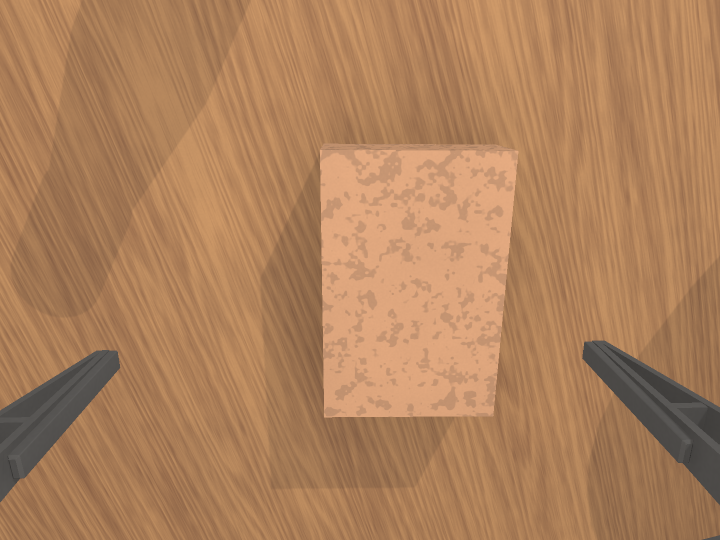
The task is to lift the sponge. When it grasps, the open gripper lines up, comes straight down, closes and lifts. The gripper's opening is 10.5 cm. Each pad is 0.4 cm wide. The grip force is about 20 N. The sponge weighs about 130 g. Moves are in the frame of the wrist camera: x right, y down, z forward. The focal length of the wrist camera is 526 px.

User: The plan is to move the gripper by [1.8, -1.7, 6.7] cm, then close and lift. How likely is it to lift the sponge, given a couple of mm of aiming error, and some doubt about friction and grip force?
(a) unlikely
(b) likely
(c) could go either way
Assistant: b
